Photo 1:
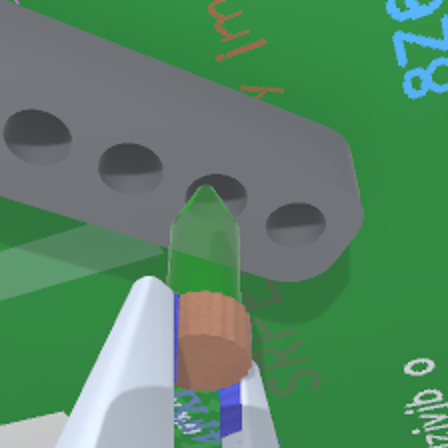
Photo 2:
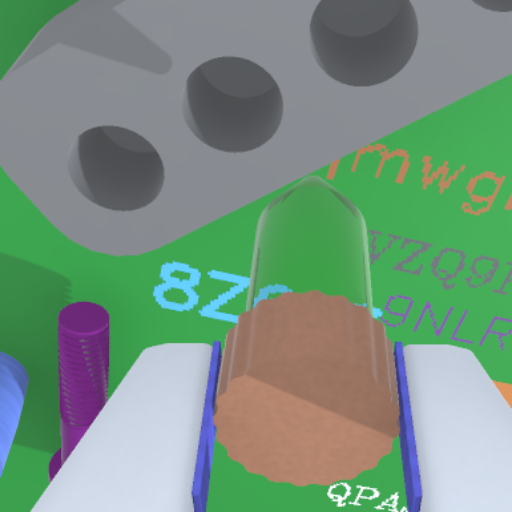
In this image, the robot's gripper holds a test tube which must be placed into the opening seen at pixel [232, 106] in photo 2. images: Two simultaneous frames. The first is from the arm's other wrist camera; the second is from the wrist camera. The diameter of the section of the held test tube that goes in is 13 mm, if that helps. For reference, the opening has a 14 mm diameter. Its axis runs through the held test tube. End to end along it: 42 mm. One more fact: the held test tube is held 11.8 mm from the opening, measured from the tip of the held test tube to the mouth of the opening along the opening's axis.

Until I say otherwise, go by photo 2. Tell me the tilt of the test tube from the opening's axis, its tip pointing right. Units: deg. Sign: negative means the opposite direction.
0.9
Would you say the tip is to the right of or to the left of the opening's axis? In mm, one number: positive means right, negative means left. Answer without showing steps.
11.7
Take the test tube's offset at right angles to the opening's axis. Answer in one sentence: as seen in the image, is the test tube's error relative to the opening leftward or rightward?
Its error is rightward.
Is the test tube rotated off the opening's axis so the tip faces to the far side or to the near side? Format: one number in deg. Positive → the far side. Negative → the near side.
1.3
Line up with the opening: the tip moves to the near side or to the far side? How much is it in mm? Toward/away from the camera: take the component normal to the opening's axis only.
near side, 4.3 mm
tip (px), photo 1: (206, 190)
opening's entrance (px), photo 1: (216, 199)
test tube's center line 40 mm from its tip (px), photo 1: (201, 354)
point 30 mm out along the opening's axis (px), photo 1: (216, 300)
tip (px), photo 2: (313, 186)
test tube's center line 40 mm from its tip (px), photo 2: (306, 409)
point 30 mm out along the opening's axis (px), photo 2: (209, 228)
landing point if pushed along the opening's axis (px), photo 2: (313, 143)
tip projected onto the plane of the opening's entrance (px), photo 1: (206, 154)
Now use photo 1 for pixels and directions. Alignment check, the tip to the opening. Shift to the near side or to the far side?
far side
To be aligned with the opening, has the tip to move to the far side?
yes
